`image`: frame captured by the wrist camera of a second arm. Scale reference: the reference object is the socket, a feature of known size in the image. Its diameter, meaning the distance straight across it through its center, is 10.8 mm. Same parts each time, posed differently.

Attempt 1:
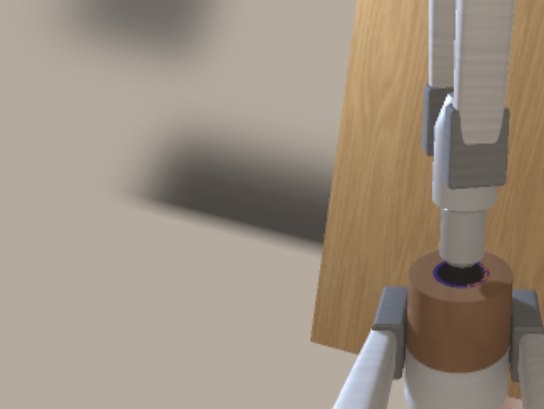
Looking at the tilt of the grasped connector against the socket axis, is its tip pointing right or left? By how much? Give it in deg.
0°

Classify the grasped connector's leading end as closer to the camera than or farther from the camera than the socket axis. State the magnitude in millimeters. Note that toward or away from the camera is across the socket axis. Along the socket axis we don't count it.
0.0 mm

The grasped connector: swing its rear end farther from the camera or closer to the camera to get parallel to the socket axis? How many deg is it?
0°

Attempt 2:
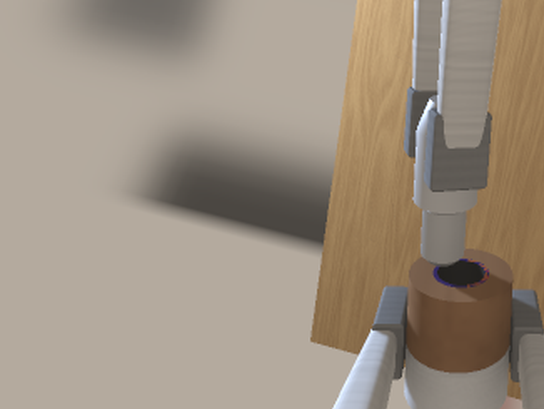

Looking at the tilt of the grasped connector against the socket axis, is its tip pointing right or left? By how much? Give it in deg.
1° left

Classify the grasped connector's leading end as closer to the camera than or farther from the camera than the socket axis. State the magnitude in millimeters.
3.3 mm farther

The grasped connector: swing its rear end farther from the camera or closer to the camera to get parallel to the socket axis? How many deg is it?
3° farther

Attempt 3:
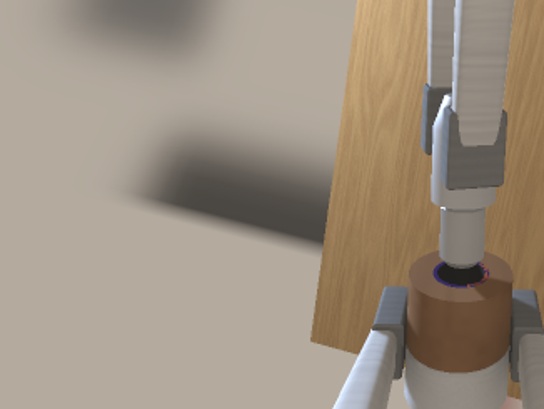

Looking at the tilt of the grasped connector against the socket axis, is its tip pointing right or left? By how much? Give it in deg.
1° right

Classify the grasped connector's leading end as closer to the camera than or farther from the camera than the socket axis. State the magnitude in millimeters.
0.0 mm

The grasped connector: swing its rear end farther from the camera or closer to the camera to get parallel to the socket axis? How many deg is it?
3° closer

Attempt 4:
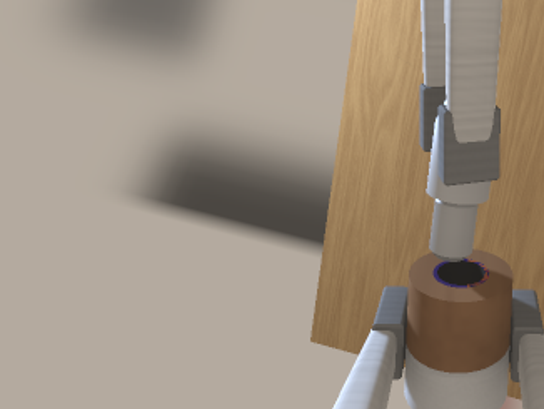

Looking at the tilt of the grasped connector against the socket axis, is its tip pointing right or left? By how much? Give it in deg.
5° left

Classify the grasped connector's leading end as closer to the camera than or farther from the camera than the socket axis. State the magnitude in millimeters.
3.4 mm farther

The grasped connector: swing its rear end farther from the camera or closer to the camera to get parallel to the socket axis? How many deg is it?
5° closer

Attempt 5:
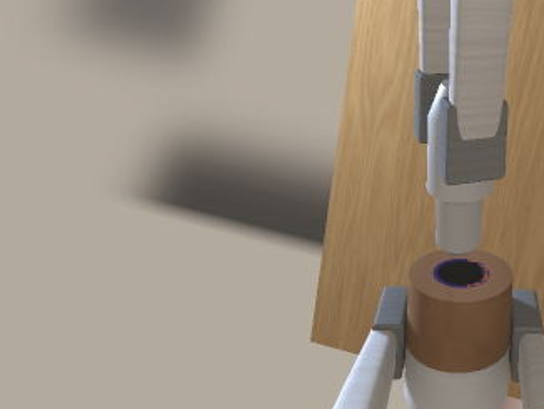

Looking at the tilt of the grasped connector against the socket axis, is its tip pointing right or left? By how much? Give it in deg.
1° right

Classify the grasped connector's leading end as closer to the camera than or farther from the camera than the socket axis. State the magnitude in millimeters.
1.8 mm closer

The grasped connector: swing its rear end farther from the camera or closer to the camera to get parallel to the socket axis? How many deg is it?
6° farther

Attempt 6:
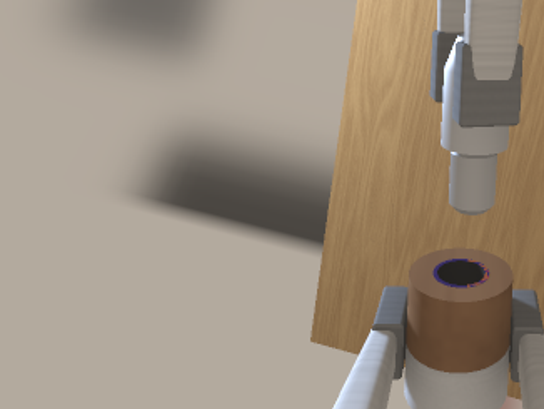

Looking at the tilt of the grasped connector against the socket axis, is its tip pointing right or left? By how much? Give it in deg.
0°

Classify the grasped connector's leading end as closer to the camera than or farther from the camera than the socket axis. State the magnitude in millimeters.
4.2 mm closer

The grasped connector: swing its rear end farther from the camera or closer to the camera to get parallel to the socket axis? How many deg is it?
1° farther

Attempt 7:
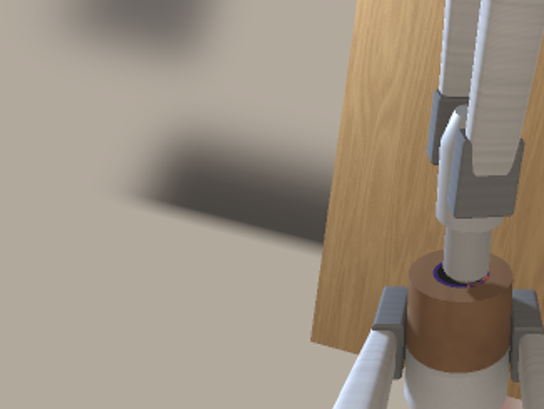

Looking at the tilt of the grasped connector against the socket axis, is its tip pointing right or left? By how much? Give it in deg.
1° left

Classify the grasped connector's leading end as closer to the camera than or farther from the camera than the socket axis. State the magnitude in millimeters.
3.0 mm closer

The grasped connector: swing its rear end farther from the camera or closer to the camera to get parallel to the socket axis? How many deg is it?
7° farther
